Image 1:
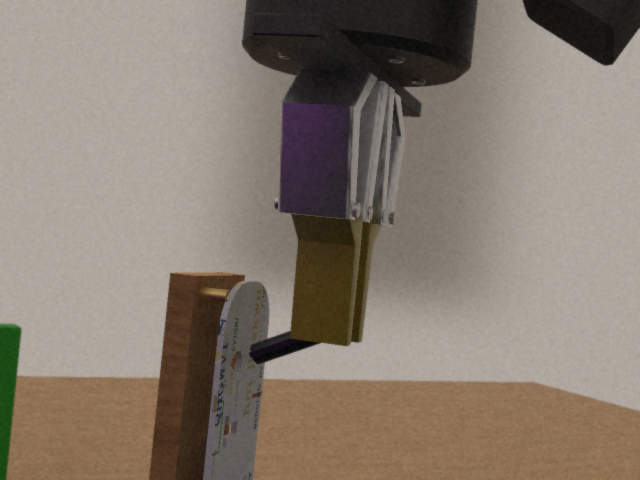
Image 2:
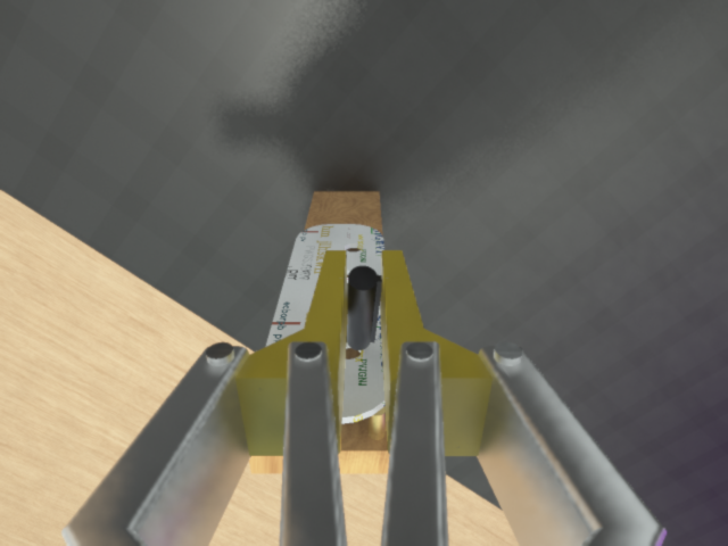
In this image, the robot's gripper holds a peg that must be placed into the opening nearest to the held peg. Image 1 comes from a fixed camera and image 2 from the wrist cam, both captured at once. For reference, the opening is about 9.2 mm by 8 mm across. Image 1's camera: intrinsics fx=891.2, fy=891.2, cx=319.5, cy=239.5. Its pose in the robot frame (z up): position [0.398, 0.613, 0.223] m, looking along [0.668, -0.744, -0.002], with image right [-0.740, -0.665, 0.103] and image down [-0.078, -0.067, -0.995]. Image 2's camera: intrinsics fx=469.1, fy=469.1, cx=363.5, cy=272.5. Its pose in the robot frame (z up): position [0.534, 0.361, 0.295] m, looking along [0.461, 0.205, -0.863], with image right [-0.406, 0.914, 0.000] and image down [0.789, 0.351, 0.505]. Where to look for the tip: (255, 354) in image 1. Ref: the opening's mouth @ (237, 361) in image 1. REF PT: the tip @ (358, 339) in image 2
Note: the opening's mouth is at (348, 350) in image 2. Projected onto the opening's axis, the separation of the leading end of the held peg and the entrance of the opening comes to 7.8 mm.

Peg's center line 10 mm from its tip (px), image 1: (280, 345)
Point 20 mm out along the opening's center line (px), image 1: (290, 369)
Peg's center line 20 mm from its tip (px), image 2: (361, 306)
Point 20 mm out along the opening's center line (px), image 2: (347, 298)
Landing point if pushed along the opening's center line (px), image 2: (358, 359)
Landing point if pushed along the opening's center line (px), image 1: (235, 351)
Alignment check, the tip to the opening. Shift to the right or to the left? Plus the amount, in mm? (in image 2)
3 mm left
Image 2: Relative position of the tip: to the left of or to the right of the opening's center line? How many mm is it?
3 mm right
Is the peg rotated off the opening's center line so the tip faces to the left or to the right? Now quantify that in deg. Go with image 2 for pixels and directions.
2° left
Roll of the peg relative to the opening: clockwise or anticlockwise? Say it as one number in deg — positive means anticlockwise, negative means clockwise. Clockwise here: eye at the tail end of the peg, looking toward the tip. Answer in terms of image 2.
0
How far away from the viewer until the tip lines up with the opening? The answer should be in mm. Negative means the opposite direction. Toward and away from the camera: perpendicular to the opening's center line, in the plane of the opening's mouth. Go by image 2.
4
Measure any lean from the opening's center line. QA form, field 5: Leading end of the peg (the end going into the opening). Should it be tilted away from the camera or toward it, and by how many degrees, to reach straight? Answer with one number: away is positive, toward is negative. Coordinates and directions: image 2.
-25°
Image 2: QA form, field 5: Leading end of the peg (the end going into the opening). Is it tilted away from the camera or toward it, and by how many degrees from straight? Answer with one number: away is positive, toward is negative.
25°
